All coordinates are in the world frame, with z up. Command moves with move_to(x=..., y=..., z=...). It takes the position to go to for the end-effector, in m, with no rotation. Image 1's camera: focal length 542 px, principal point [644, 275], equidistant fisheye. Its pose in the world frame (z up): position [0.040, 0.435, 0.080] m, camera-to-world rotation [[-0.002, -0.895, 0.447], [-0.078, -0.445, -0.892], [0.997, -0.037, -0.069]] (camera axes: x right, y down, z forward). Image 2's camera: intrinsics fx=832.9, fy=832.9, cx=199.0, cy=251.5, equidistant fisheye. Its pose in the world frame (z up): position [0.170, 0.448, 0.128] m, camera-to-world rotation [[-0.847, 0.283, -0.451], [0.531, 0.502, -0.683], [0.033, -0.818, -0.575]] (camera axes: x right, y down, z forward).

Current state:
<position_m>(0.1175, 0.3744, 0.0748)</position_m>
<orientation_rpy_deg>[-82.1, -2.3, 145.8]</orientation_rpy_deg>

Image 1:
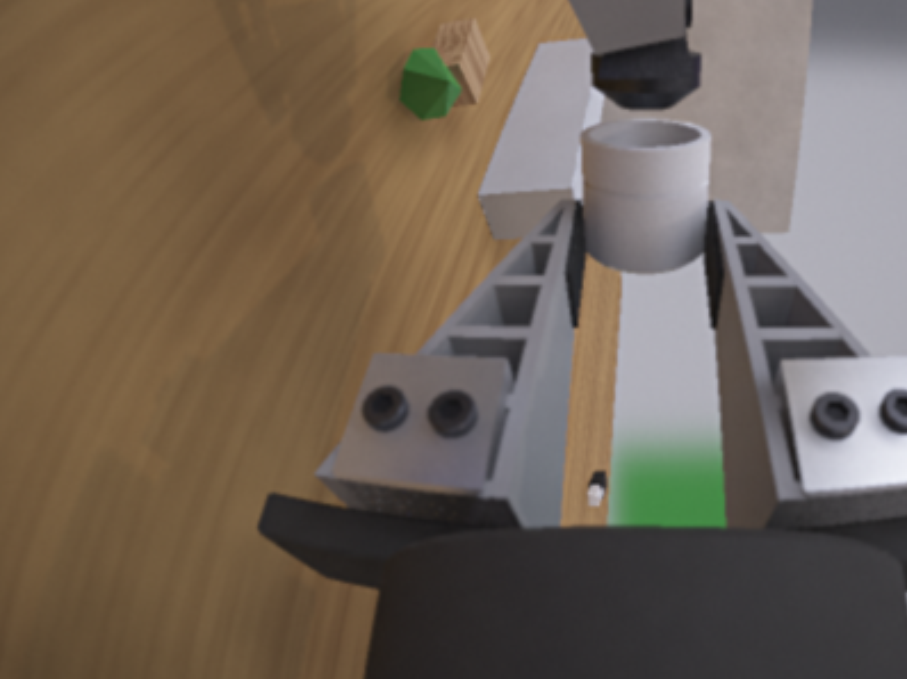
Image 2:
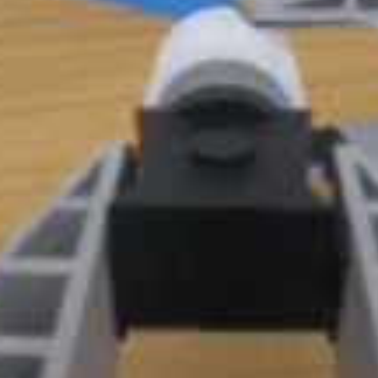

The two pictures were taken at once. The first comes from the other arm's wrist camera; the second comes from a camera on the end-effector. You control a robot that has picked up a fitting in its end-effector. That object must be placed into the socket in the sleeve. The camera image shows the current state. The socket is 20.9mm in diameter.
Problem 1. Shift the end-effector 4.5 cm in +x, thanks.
move_to(x=0.1625, y=0.3744, z=0.0748)
